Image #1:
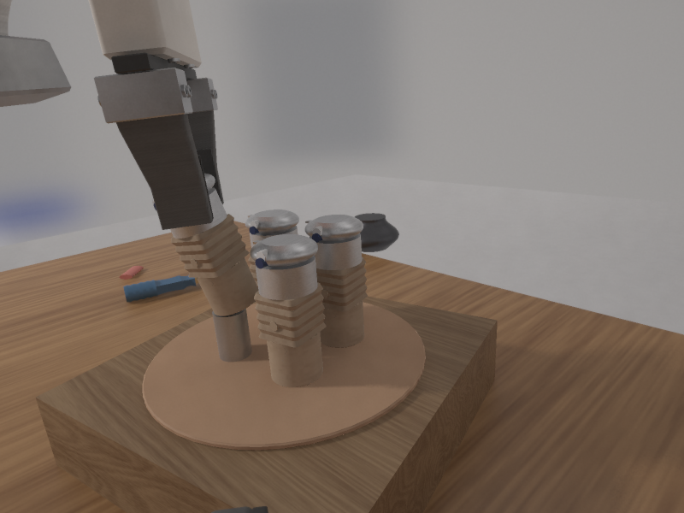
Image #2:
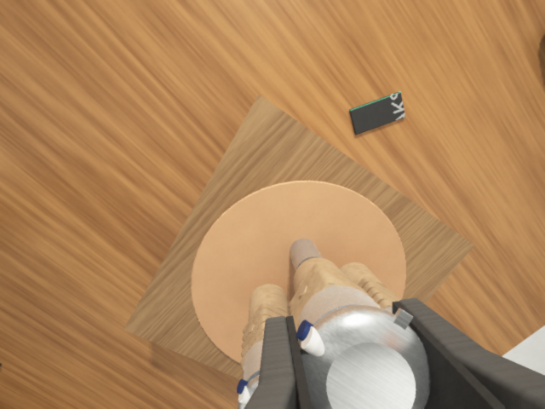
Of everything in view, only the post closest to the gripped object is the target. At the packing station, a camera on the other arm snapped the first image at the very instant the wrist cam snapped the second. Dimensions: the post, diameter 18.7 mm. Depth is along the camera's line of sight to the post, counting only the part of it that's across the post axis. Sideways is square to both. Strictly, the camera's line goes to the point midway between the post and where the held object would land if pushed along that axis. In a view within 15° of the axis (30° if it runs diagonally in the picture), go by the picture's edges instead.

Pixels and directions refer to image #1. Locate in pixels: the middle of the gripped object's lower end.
(237, 301)
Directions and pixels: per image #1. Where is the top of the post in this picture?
(229, 310)
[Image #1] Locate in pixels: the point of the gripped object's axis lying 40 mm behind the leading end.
(207, 239)
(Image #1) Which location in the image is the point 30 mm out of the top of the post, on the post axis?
(221, 259)
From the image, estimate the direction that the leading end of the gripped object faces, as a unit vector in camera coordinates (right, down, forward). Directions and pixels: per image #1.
[0.31, 0.87, 0.39]
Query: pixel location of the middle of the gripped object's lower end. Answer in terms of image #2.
(317, 282)
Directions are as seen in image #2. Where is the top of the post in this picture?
(312, 271)
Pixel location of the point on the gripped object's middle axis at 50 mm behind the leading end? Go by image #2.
(342, 331)
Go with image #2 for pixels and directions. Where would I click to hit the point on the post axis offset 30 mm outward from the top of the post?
(329, 307)
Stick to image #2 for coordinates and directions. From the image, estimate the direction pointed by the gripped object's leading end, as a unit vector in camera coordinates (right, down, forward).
[0.04, 0.02, 1.00]
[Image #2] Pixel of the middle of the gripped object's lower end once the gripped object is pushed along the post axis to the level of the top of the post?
(316, 278)
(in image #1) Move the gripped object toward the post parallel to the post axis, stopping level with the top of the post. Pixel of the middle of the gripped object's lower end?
(237, 307)
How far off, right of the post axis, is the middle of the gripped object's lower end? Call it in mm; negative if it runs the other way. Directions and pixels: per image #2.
0
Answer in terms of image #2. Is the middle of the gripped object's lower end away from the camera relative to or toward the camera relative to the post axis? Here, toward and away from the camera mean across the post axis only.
Away
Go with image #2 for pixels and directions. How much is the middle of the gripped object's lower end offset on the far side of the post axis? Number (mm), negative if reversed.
5
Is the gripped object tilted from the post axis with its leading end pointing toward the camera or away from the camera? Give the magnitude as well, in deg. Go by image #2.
Away, 15°
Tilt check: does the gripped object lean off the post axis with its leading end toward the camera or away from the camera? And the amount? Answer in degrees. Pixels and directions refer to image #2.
Away, 15°
